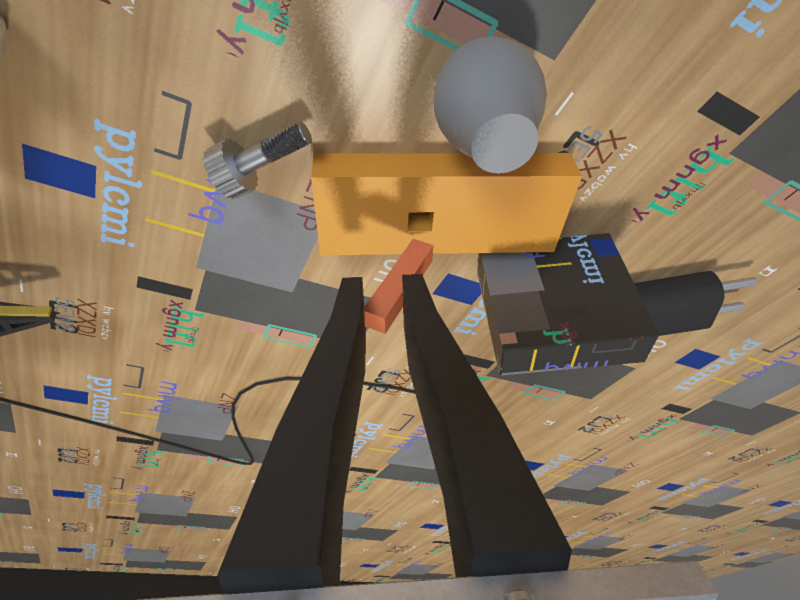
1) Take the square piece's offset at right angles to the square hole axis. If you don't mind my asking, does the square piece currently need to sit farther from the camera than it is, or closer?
closer
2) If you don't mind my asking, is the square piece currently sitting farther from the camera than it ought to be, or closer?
farther
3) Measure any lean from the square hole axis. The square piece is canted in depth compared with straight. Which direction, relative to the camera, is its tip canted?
Away from the camera
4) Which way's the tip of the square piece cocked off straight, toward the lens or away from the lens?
Away
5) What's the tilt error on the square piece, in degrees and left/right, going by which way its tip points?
29° right
